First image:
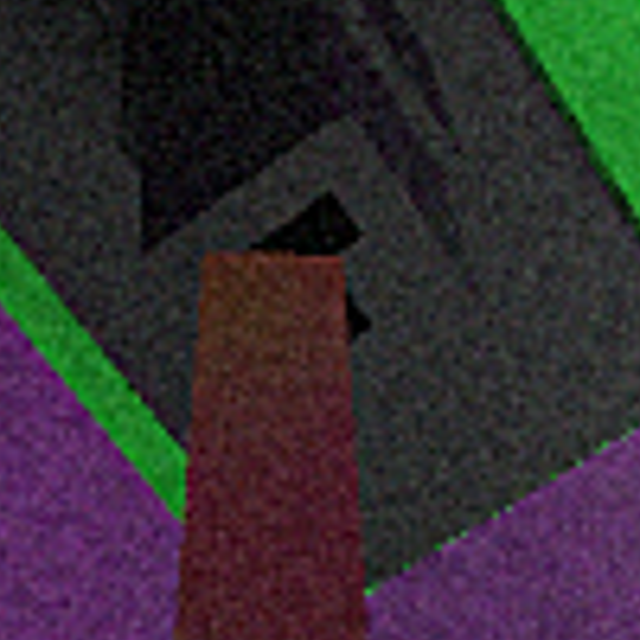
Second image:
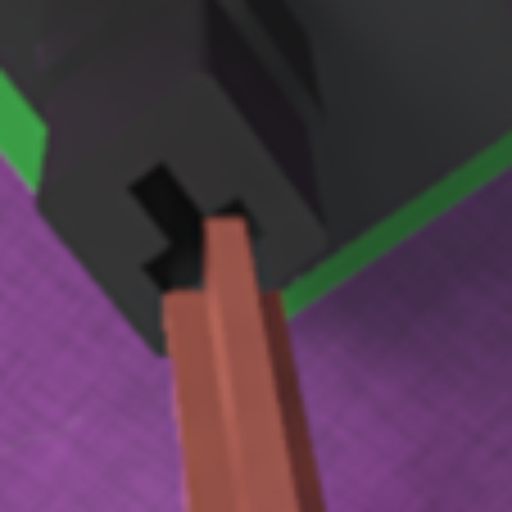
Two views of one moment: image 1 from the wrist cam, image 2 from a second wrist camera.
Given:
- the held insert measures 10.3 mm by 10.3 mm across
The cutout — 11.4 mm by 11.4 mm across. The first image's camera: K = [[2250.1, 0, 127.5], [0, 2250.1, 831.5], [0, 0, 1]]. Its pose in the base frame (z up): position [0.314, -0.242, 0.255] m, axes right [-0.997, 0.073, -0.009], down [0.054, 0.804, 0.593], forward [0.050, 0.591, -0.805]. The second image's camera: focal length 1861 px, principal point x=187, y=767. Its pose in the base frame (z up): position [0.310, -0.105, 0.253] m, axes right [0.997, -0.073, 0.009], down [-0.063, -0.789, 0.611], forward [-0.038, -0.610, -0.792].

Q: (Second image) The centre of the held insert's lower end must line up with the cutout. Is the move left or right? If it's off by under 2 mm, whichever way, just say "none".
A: Left

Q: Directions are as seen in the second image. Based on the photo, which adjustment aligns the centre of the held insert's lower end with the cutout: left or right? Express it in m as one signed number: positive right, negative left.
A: -0.0036

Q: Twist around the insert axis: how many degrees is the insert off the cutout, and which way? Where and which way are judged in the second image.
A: 36.7°, clockwise

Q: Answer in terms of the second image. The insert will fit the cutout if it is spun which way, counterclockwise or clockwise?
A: counterclockwise

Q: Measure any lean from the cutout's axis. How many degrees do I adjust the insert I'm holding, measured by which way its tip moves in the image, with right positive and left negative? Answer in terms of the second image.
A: 2.6°

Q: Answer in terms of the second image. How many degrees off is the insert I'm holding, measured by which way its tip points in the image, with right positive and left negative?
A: -2.6°

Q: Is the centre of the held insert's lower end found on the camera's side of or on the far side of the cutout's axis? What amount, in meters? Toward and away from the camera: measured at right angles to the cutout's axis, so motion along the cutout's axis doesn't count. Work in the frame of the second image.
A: Far side, 0.0014 m

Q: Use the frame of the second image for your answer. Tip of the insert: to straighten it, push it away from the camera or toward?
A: Away
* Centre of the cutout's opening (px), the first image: x=311, y=288
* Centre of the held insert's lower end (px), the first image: x=270, y=319
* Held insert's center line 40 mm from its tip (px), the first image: x=268, y=564
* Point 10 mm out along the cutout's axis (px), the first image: x=319, y=340
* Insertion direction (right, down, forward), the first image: [0.01, -0.59, 0.81]
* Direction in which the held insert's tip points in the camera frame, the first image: [0.06, -0.56, 0.83]
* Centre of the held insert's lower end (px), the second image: x=223, y=274
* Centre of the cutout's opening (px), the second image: x=181, y=222
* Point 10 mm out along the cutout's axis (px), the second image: x=182, y=265
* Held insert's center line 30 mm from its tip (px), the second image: x=251, y=444
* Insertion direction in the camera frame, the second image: [-0.01, -0.61, 0.79]
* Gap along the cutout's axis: 0.0090 m
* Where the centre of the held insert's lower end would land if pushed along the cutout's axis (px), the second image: x=221, y=235
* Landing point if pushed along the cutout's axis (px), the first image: x=265, y=272
